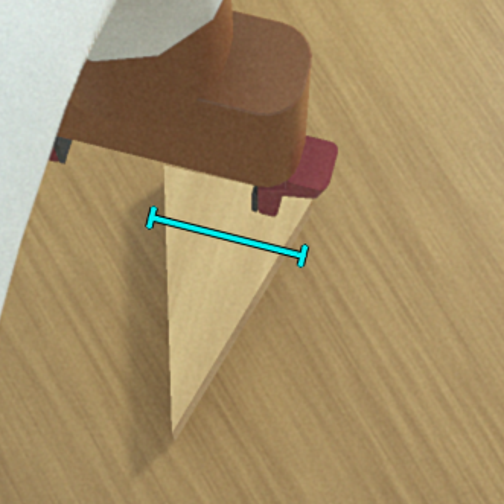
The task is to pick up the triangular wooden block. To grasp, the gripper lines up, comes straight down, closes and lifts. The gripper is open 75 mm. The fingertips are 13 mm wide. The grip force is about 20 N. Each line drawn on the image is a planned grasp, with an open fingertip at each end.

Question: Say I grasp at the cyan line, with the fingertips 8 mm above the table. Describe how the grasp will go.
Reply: It's held firmly, and lifts cleanly.
